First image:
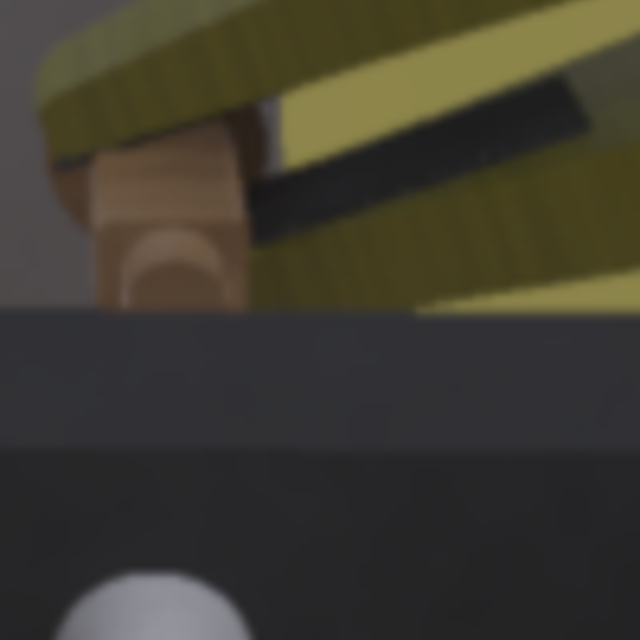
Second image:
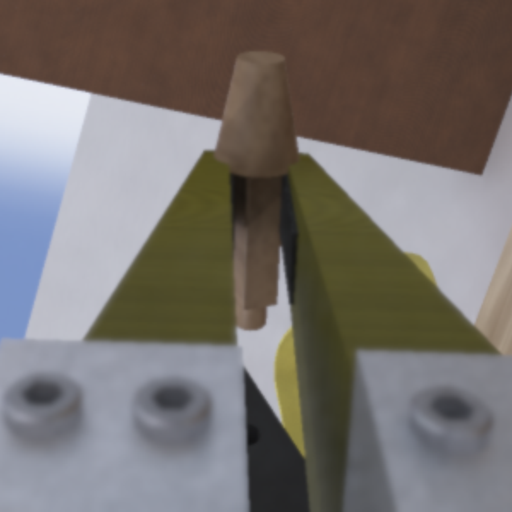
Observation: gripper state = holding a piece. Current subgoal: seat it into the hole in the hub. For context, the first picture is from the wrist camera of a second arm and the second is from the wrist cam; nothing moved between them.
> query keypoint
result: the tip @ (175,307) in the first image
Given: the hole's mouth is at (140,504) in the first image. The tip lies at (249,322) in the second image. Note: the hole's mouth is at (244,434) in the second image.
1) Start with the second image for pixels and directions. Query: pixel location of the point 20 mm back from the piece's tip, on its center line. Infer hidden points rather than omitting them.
(254,204)

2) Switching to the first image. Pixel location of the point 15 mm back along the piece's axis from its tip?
(164,214)

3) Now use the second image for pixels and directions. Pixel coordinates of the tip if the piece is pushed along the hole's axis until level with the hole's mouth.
(244,444)

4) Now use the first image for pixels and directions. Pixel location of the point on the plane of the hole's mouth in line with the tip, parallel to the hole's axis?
(197,484)

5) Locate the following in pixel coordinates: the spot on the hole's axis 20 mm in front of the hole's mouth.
(127,345)

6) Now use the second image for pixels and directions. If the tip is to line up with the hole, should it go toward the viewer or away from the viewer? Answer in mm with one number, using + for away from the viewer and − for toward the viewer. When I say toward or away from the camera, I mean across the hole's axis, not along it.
2.6

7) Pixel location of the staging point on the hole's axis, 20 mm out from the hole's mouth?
(248,329)

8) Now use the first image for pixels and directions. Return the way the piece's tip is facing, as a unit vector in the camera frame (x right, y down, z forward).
[0.00, 0.34, -0.94]

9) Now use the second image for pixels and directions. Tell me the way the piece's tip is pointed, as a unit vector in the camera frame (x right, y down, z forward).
[-0.02, 0.95, 0.31]
